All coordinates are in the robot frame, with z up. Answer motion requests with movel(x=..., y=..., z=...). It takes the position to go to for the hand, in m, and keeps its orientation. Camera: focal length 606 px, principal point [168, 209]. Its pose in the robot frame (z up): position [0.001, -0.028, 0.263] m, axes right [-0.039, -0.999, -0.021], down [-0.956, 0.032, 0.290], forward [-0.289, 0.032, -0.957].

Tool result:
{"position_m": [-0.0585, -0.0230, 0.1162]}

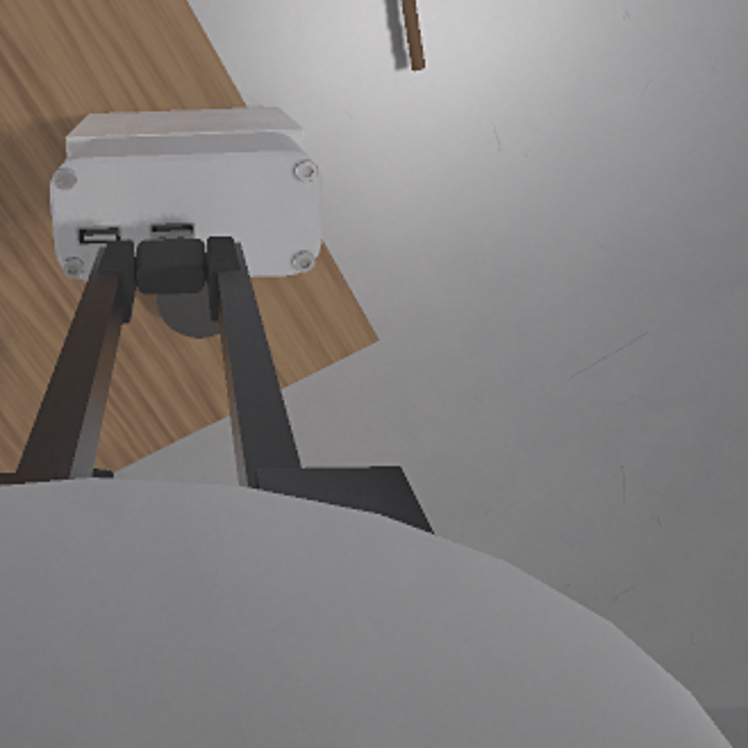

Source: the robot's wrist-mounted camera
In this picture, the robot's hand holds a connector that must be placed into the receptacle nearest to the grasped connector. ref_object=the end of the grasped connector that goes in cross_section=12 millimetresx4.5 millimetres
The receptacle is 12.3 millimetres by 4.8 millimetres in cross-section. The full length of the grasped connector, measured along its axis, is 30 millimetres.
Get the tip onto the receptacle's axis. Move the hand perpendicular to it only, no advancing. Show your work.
Now at [-0.0585, -0.0230, 0.1162]
Move by [-0.0001, 0.0000, 0.0000]
x: -0.0585 - 0.0001 = -0.0586
y: -0.0230 + 0.0000 = -0.0230
z: 0.1162 + 0.0000 = 0.1162
Answer: movel(x=-0.0586, y=-0.0230, z=0.1162)
